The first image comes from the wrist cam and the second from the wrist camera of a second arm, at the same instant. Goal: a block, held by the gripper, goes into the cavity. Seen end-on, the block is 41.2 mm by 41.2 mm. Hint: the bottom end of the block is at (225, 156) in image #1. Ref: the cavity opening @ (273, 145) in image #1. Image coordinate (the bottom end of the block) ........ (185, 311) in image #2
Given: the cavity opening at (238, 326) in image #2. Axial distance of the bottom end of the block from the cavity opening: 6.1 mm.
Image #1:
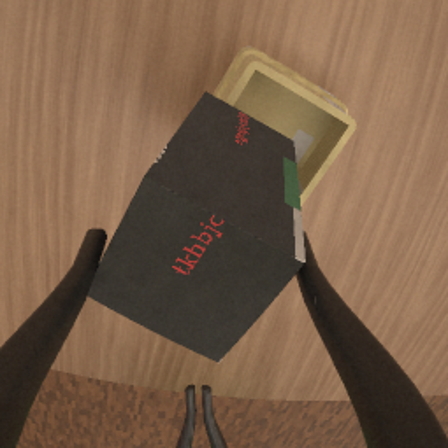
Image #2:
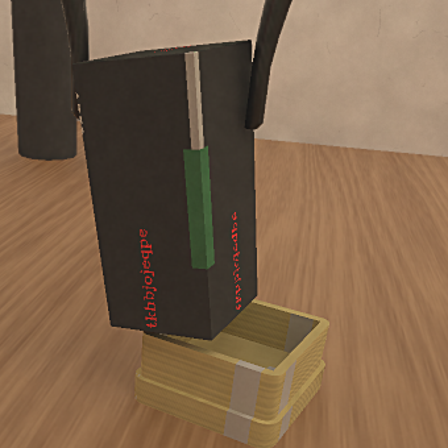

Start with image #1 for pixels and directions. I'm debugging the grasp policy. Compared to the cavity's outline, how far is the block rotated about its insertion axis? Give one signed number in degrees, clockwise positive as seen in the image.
-1.8°
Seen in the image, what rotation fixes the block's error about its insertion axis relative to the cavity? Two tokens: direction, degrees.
clockwise 1.8
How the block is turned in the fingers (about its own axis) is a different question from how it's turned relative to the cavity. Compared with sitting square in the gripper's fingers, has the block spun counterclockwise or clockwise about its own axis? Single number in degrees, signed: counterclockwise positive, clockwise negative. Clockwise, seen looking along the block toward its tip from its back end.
-27.9
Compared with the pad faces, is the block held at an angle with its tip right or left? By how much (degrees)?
9.1 degrees right
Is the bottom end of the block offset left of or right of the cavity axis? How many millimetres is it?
21 mm left
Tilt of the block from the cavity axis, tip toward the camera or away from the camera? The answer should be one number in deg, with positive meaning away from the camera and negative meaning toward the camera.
4.3
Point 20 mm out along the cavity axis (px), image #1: (281, 163)
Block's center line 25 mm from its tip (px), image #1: (218, 180)
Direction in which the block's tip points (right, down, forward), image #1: [0.16, -0.31, 0.94]
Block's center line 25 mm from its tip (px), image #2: (180, 246)
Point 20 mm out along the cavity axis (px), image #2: (245, 277)
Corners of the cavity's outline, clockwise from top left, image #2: (151, 331), (211, 290), (320, 321), (273, 370)
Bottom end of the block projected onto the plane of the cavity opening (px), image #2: (184, 325)
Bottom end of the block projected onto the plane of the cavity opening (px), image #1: (225, 151)
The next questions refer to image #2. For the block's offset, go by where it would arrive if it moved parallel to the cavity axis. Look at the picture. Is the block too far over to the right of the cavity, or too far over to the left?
left
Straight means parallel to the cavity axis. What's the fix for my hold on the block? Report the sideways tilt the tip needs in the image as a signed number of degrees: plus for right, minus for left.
-9.3°
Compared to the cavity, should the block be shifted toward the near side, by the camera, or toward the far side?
Toward the far side, 5 mm.
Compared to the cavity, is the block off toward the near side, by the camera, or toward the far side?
Toward the near side, 5 mm.
